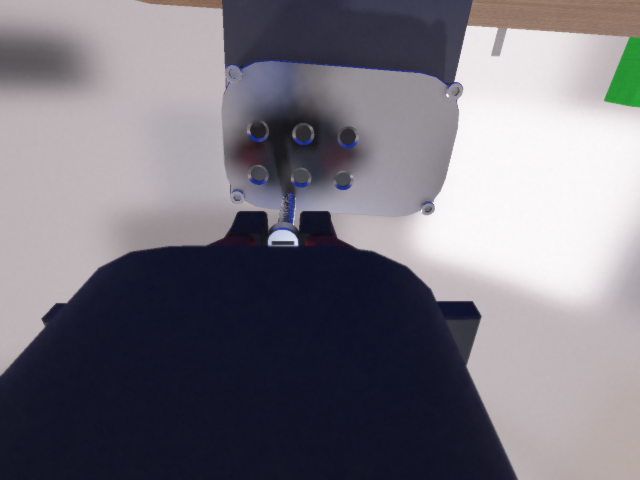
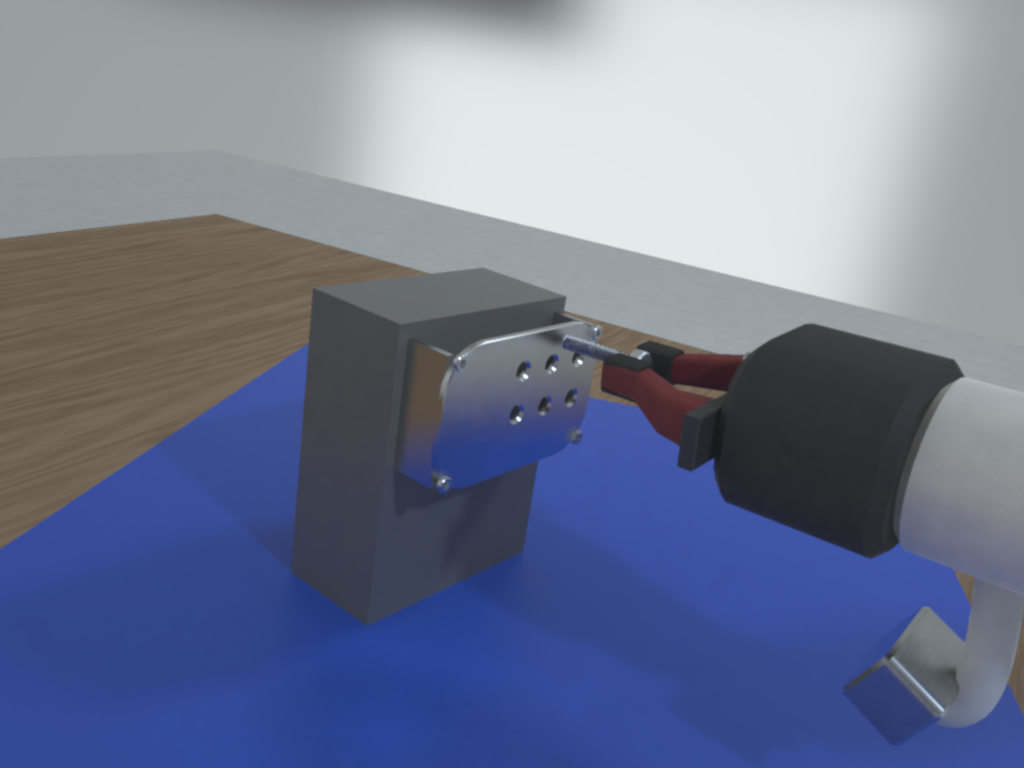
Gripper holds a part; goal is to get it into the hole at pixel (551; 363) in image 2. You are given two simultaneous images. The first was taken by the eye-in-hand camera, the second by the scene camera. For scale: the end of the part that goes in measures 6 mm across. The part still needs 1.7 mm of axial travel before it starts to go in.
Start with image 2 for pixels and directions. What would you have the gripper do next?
Tilt the part's rear end 3 degrees toward the bottom of the picture, pivoting on its leading end. Shift the part 10 mm toward the bottom of the picture and 1 mm toward the viewer. Then guide it straight in.
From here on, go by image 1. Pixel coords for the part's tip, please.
(289, 199)
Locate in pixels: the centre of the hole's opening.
(301, 177)
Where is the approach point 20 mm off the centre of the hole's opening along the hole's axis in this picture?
(299, 194)
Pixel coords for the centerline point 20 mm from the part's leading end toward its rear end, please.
(286, 220)
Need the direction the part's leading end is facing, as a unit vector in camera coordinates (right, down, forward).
[-0.02, -0.50, 0.87]
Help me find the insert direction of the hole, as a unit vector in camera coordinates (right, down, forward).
[-0.02, -0.46, 0.89]
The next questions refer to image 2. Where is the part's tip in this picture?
(565, 342)
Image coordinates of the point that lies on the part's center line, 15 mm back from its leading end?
(596, 351)
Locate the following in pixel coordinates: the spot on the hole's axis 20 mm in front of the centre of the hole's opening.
(592, 380)
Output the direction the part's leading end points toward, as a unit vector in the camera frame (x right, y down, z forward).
[-0.76, -0.28, 0.58]
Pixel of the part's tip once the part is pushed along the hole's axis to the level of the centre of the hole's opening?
(562, 340)
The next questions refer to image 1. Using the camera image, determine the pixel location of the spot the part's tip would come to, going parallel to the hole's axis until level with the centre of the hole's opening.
(289, 197)
